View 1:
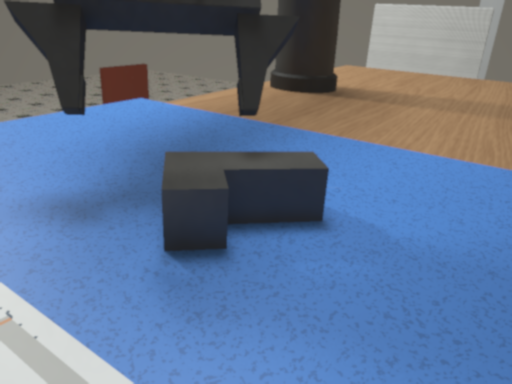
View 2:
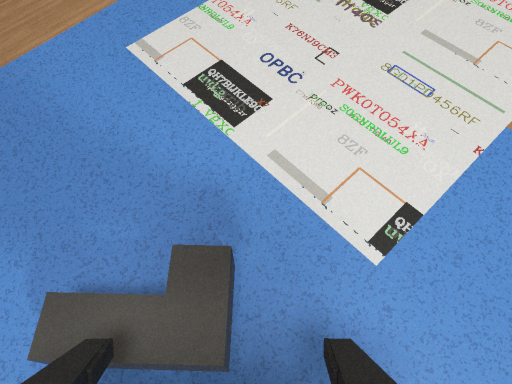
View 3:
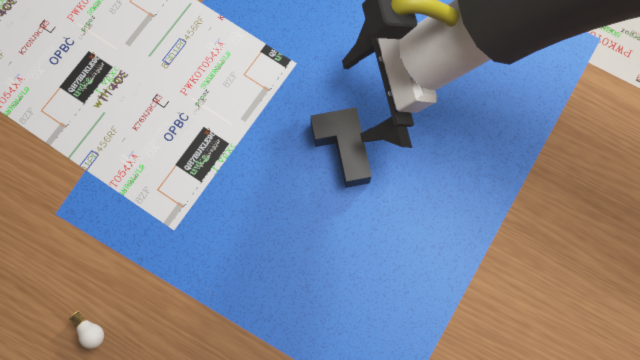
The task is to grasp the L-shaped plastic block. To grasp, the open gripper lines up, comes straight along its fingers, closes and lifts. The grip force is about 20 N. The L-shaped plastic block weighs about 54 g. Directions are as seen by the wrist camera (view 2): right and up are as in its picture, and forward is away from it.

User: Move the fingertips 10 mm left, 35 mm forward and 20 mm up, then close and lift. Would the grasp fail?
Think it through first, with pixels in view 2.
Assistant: Open fingertips: (120, 264) and (283, 263)
Their height above the table: 25 mm
Way in: clear.
The fingers overlap it by 5 mm from their tips.
Width at the pads: 24 mm
Once gripped, the pads press on it head-on.
Weight: about 54 g
Center of mass: (155, 320)
The pads can hold that.
Answer: No

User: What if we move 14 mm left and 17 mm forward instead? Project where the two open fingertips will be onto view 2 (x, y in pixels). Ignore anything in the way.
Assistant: (91, 327) and (275, 327)

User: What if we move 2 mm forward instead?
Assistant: (115, 344) and (322, 344)

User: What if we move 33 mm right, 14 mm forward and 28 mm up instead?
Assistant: (220, 251) and (409, 251)
